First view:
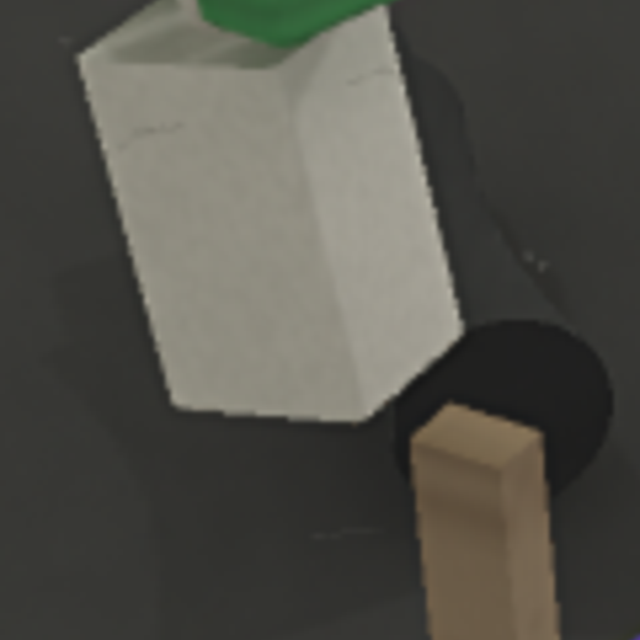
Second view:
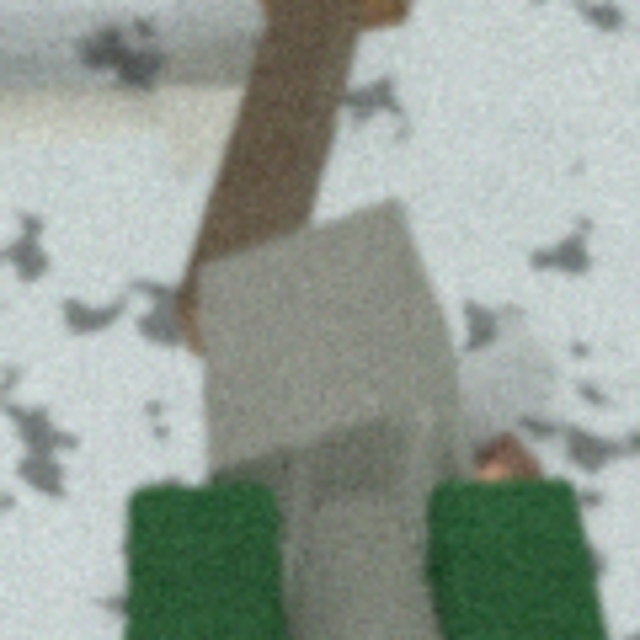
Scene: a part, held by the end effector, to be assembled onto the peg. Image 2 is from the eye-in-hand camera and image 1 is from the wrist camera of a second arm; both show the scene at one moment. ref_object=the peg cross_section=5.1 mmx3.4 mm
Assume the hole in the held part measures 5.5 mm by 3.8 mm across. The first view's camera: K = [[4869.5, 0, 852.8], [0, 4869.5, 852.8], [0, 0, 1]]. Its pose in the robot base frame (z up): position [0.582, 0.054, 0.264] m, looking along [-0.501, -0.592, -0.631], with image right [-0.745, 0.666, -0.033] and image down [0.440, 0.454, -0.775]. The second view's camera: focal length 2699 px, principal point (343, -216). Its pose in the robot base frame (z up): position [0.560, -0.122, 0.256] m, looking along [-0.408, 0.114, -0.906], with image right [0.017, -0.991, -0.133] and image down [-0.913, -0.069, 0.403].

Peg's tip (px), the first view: (475, 435)
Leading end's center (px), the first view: (319, 372)
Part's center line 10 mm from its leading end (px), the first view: (268, 175)
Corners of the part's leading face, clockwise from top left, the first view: (168, 410), (277, 320), (469, 334), (363, 427)
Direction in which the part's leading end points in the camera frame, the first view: [0.17, 0.84, 0.51]
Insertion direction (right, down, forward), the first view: [0.03, 0.77, 0.63]
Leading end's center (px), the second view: (326, 298)
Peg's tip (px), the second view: (225, 325)
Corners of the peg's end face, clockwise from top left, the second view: (172, 307), (261, 292), (279, 343), (191, 358)
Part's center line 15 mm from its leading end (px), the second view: (344, 479)
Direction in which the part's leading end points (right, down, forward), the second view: [-0.06, -0.39, 0.92]
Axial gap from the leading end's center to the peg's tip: 3 mm
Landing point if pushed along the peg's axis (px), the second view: (333, 268)
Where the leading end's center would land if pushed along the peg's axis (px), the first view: (325, 422)
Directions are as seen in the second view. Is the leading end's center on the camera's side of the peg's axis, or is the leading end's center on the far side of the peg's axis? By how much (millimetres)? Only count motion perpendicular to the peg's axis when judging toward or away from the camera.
5 mm to the camera's side
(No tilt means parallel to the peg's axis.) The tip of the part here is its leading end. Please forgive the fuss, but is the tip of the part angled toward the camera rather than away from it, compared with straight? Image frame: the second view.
No
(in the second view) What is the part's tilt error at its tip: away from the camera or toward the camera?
The tip is off by 3° away from the camera.
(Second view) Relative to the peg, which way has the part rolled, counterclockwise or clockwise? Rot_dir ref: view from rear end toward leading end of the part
Counterclockwise
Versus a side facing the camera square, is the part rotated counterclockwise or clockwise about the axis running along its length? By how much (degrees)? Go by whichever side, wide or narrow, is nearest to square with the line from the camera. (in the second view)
16° counterclockwise
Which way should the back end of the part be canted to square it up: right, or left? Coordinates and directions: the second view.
It should be canted left.
